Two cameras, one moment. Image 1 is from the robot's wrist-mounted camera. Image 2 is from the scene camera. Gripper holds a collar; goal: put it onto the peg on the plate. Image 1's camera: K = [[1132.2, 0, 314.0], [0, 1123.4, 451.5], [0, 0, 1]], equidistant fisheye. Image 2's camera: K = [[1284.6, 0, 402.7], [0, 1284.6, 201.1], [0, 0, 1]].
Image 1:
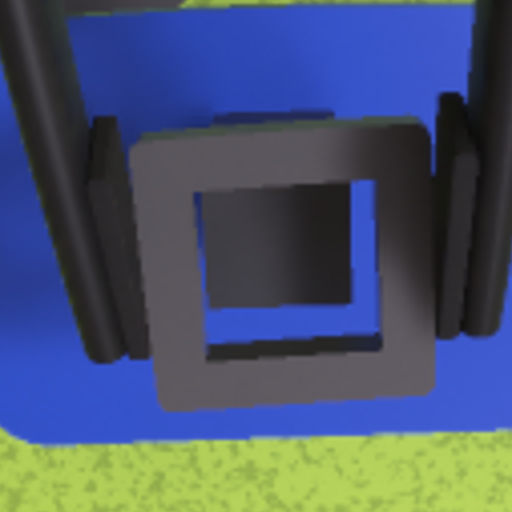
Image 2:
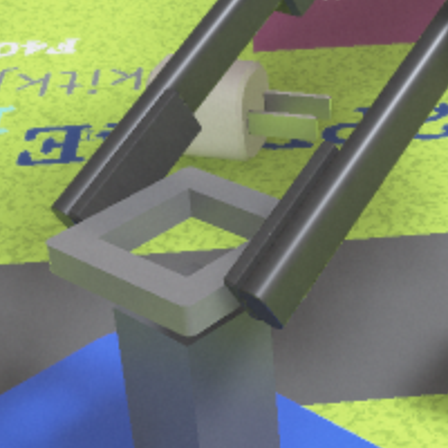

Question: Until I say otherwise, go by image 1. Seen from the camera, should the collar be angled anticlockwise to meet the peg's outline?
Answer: No
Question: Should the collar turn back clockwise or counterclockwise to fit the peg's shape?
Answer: clockwise
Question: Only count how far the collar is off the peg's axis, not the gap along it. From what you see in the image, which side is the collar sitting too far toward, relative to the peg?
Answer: The right
